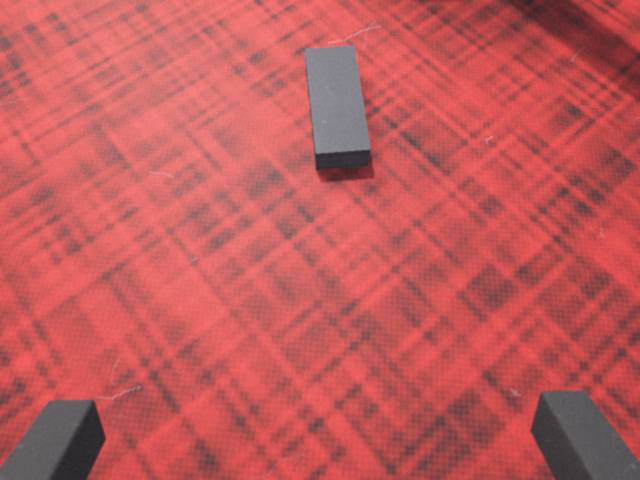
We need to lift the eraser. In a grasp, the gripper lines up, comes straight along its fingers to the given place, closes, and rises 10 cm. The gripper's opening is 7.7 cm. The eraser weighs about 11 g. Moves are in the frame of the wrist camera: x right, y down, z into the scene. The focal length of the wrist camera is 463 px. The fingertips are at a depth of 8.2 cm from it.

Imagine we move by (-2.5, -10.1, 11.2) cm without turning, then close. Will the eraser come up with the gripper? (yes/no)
no

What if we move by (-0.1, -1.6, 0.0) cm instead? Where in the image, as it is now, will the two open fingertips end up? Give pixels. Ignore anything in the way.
(94, 327) and (528, 319)

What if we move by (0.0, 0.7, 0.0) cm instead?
(100, 461) and (535, 453)

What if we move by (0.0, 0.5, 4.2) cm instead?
(175, 378) and (462, 373)

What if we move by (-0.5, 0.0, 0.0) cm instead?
(74, 420) and (509, 412)
